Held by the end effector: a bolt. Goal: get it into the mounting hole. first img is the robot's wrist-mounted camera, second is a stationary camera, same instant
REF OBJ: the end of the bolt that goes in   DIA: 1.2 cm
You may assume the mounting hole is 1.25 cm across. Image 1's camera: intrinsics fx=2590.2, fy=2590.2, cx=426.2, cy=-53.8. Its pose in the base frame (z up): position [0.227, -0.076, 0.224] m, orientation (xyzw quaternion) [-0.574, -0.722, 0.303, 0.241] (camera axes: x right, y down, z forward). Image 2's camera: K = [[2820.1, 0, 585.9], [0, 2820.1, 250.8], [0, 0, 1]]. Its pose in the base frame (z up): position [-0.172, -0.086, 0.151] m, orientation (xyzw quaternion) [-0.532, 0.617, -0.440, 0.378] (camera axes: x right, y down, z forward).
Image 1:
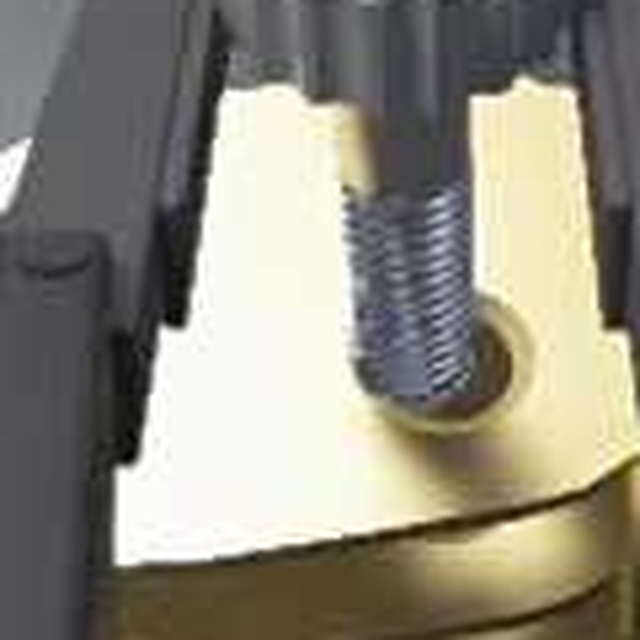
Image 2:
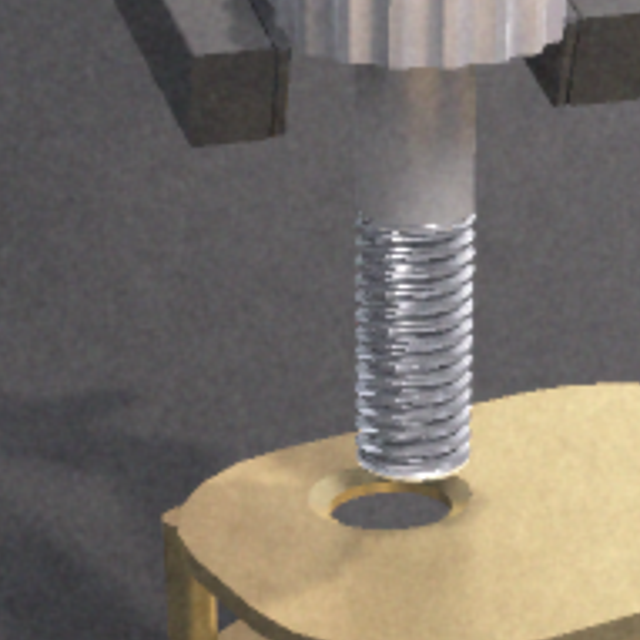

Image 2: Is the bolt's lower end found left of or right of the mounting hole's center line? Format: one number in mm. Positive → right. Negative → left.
2.4
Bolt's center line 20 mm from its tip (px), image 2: (414, 275)
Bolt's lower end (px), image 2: (413, 459)
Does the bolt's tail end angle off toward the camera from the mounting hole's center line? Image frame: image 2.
Yes
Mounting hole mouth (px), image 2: (390, 495)
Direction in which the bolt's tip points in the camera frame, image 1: [0.02, 0.74, 0.68]
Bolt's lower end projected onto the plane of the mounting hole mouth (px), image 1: (409, 376)
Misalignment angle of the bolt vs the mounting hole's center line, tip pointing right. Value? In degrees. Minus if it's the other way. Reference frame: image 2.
-1
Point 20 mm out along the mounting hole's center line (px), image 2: (385, 310)
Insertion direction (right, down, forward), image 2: [0.00, 0.95, 0.33]
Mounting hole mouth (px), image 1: (445, 357)
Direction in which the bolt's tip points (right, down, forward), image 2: [-0.03, 0.94, 0.35]
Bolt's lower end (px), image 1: (409, 358)
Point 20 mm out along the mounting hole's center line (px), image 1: (446, 214)
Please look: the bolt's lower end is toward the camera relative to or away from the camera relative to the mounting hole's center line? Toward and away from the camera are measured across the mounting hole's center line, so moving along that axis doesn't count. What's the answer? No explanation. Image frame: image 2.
Away
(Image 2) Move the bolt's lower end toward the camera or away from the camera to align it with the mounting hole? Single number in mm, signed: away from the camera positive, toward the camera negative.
-3.0
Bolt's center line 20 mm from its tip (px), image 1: (404, 207)
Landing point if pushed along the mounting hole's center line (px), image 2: (413, 483)
